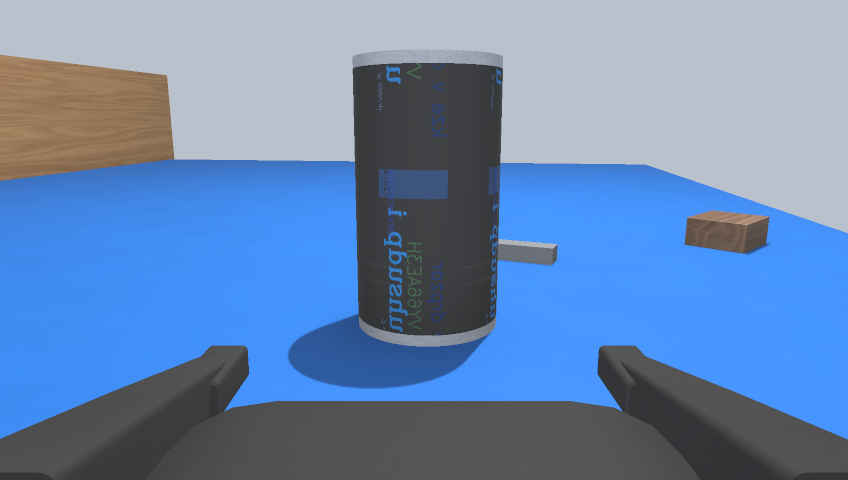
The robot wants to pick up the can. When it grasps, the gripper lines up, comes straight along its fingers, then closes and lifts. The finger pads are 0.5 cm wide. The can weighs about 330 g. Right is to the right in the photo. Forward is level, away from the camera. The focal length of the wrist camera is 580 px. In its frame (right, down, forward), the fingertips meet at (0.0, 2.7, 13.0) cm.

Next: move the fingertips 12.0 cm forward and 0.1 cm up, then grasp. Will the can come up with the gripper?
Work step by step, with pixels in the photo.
Open fingertips: (330, 243) and (514, 243)
Their height above the table: 4.4 cm
Way in: clear.
The fingers overlap it by 0.7 cm from their tips.
They meet a corner or a slope.
That's too steep for friction to hold.
Answer: No

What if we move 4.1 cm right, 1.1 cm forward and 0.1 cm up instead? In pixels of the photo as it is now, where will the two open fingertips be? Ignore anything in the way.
(430, 336) and (751, 336)

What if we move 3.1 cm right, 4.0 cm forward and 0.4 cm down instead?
(396, 317) and (663, 317)

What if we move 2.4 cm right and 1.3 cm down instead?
(357, 415) and (698, 414)

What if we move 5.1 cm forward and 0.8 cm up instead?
(296, 266) and (550, 266)

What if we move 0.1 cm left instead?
(246, 360) and (594, 360)

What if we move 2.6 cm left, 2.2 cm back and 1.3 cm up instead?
(65, 345) and (495, 345)
